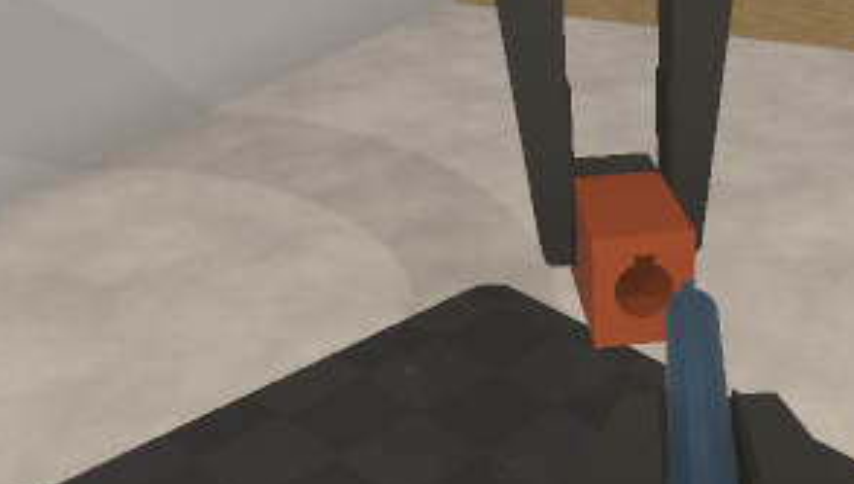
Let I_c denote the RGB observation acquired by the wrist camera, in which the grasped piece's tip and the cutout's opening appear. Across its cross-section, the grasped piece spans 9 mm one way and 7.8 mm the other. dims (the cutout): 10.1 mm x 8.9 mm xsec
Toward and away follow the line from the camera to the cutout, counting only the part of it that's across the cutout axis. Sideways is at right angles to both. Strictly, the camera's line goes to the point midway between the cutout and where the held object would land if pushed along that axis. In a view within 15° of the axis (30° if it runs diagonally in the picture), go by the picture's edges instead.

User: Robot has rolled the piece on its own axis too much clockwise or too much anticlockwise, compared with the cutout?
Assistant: anticlockwise
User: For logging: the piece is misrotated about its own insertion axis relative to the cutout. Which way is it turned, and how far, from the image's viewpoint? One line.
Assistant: counterclockwise 7 degrees
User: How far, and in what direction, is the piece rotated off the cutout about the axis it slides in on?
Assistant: 7 degrees counterclockwise
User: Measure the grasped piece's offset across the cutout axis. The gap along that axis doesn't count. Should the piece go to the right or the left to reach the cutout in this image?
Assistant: The left
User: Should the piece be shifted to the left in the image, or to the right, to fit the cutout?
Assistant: It should be shifted to the left.
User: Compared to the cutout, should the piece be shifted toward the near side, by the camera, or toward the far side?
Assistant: Toward the near side, 5.0 mm.
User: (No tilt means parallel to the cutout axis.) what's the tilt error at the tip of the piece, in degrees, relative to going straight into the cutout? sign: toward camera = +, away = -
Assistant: -5°
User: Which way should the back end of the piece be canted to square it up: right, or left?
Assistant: It should be canted right.
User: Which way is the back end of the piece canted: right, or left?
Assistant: It's canted left.
